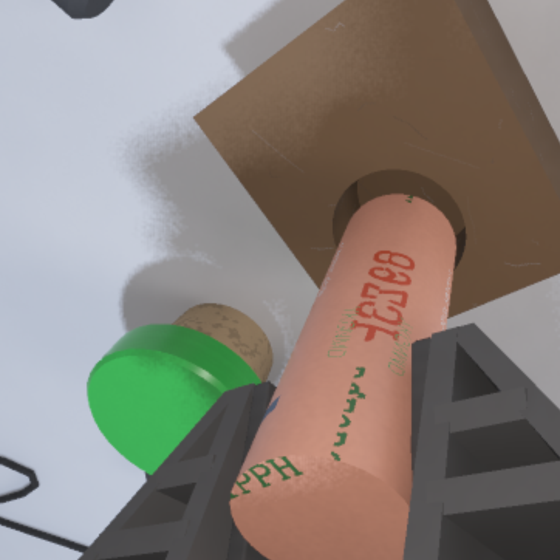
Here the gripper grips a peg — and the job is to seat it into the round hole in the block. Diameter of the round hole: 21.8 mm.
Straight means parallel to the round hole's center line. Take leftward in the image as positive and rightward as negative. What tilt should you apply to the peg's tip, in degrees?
-4°
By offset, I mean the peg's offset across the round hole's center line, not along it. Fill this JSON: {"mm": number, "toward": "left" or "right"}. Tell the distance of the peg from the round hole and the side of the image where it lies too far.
{"mm": 1, "toward": "right"}
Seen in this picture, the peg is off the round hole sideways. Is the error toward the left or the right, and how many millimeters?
Toward the right, 1 mm
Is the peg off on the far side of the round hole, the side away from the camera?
No
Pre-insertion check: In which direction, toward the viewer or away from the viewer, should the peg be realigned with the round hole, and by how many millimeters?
Away from the viewer, 2 mm
